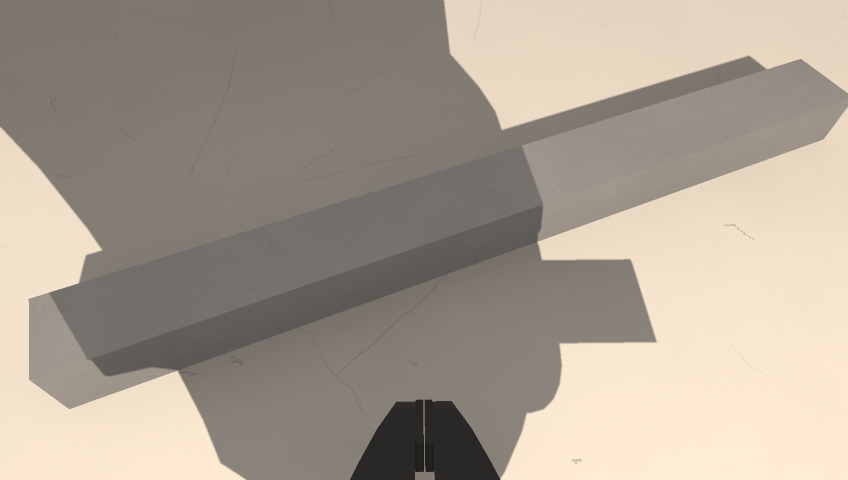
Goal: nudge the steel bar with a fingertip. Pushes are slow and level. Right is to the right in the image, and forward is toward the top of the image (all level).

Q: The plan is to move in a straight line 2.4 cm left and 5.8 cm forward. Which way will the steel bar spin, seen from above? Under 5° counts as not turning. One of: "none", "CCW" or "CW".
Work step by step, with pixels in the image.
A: The push goes from (424, 412) to (326, 182).
In the image, it goes mostly up.
The center of mass is at (495, 205). Projected to the push's height, it's at (495, 200).
The push's line passes left of the center of mass.
Pushing up, left of the center of mass, turns it clockwise.
Answer: CW
